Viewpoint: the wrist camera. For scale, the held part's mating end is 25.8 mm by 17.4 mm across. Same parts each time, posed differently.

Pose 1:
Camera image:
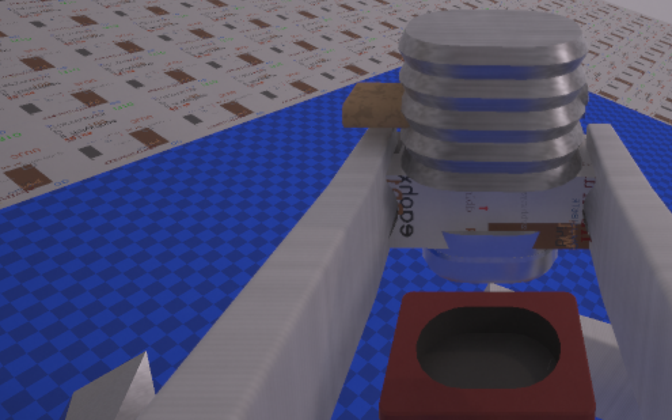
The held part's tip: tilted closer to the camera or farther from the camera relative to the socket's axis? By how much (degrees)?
0°
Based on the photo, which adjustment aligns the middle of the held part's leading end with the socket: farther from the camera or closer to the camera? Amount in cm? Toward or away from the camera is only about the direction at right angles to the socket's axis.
0.00 cm
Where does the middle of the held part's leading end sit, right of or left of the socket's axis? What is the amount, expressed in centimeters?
0.00 cm
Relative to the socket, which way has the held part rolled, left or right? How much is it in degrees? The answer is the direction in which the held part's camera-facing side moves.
0°
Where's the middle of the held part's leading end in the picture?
[490, 253]
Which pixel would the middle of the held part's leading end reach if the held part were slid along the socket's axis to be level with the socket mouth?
[488, 344]

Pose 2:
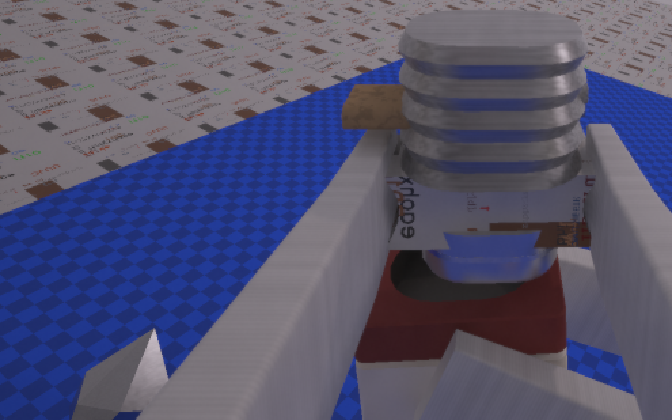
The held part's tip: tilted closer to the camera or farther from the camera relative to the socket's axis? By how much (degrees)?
0°
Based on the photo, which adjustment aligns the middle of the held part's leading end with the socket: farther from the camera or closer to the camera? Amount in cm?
0.48 cm farther
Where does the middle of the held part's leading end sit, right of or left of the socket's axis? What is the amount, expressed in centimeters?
0.55 cm right
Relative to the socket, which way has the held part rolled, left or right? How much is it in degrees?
2° right
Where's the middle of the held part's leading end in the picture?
[490, 253]
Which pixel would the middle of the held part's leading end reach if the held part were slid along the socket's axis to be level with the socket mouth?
[491, 276]

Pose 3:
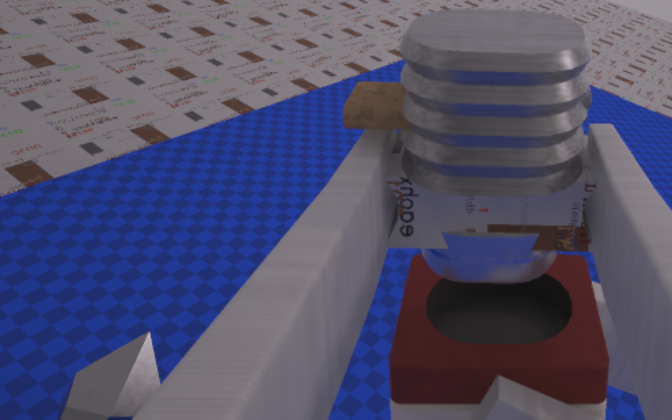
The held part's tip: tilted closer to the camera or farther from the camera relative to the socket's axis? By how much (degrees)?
2° farther
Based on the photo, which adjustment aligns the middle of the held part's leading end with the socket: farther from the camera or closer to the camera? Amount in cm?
0.01 cm farther
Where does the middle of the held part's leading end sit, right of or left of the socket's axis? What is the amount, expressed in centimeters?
0.22 cm left
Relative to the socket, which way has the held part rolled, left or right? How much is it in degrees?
0°
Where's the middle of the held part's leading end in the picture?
[489, 251]
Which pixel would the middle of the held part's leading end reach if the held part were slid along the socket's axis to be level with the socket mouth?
[488, 302]

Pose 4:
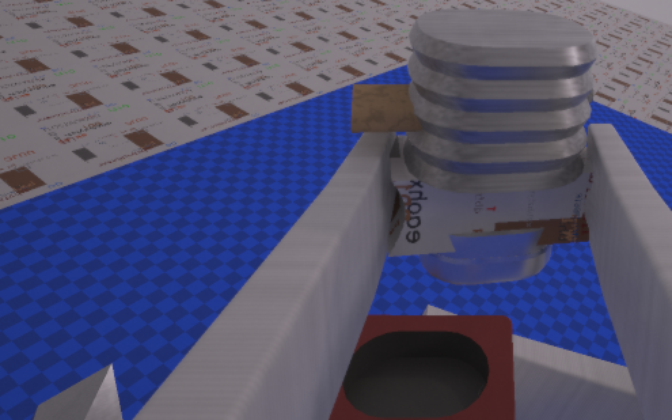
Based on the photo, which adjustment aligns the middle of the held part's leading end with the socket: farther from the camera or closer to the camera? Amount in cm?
0.02 cm closer
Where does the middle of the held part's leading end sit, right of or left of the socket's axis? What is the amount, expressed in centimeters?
1.32 cm right
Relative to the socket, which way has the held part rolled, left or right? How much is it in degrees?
12° right
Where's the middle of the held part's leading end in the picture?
[484, 252]
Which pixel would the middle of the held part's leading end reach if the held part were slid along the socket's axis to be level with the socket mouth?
[482, 365]

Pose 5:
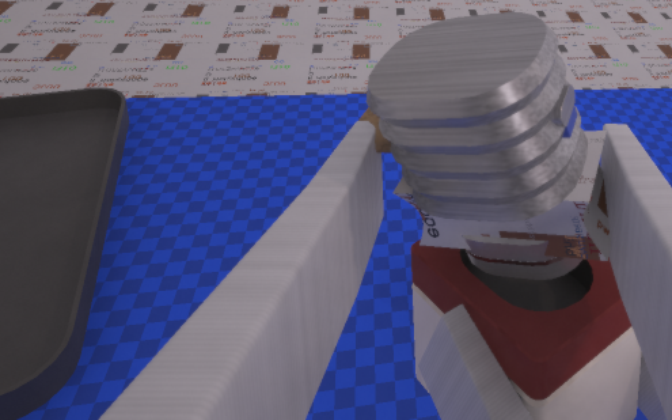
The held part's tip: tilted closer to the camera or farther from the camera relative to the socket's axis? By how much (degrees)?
14° farther
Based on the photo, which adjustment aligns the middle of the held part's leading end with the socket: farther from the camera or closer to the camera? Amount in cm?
0.08 cm closer
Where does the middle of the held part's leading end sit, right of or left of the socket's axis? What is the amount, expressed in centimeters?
0.08 cm right
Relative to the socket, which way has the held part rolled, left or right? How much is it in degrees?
28° right
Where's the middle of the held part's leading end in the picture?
[529, 240]
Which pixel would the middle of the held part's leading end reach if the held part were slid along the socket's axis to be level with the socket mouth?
[528, 257]

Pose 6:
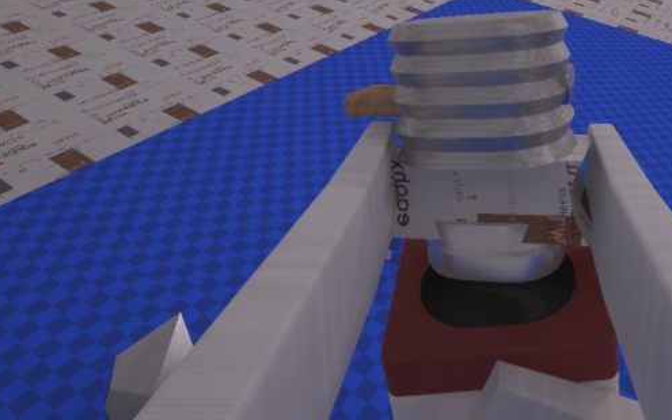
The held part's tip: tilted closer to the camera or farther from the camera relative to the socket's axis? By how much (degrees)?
17° closer
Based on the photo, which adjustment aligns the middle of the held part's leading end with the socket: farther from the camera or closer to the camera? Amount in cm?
0.22 cm closer
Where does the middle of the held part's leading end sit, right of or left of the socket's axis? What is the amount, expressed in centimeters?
0.02 cm right
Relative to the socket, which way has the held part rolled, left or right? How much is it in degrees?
15° left
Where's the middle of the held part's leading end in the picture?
[496, 258]
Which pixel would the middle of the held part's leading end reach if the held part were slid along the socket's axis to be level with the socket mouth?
[498, 270]
